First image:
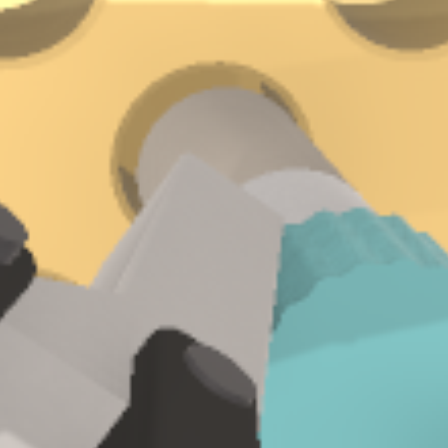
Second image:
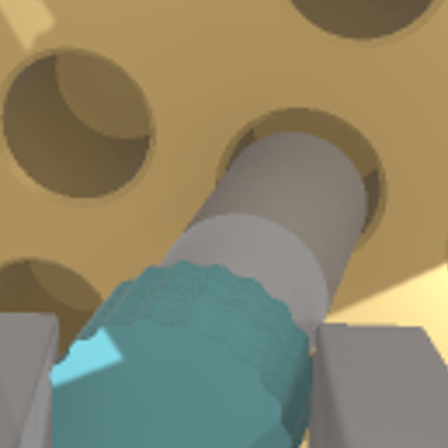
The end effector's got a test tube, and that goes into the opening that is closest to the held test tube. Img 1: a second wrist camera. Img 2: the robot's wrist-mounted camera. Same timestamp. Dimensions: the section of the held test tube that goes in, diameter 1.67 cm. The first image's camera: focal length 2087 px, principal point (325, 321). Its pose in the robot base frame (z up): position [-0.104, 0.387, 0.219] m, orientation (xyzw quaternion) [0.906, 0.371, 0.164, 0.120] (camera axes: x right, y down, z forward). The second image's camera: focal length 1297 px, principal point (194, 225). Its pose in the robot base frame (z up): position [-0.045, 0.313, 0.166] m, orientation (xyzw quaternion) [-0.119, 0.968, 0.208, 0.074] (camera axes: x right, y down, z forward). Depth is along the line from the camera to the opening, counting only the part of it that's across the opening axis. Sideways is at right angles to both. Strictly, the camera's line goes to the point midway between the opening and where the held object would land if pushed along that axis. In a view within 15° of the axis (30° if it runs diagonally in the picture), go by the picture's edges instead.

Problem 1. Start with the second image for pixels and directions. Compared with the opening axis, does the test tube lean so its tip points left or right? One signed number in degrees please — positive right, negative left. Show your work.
Tip at (296, 197)
50 mm back along its center line: (174, 417)
If it were straight, that would be at (222, 423)
The difference has a component of 47.1 px left
At about 12.28 px/mm, that's 47.1 / 12.28 = 3.8 mm
Its rear end leans asin(3.8 / 50) = 4° that way, so its tip points right
=> 4

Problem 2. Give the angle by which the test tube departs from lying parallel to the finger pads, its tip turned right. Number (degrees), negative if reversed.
15

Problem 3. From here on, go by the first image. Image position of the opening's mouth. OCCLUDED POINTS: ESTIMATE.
(213, 163)

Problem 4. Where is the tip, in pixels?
(219, 167)

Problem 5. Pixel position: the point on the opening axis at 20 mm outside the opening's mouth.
(249, 223)

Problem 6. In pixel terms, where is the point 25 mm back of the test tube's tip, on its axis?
(285, 257)

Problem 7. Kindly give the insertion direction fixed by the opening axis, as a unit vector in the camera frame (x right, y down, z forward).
[-0.21, -0.34, 0.92]

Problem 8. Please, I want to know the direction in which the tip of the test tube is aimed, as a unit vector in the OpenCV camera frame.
[-0.27, -0.38, 0.89]

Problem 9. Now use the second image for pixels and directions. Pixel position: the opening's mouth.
(300, 190)

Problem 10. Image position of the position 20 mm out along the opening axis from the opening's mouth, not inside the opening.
(277, 260)

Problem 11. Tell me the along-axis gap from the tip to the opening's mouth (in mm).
1.8

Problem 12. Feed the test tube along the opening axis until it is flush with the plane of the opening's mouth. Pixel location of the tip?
(298, 191)

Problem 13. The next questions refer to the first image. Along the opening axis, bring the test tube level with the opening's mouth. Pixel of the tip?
(216, 162)

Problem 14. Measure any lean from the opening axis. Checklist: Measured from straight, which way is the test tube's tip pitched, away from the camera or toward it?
The tip is pitched 4° toward the camera.

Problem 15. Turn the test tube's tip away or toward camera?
away
